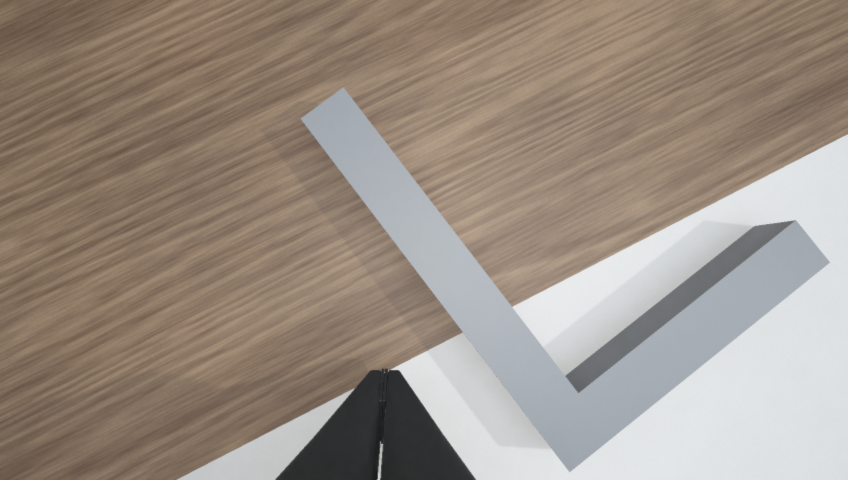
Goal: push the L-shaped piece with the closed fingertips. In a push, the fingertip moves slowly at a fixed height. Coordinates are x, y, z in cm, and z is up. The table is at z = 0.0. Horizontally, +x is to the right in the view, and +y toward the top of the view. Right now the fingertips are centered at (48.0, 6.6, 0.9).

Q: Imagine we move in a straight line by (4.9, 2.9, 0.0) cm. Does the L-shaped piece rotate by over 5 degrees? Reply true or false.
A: false
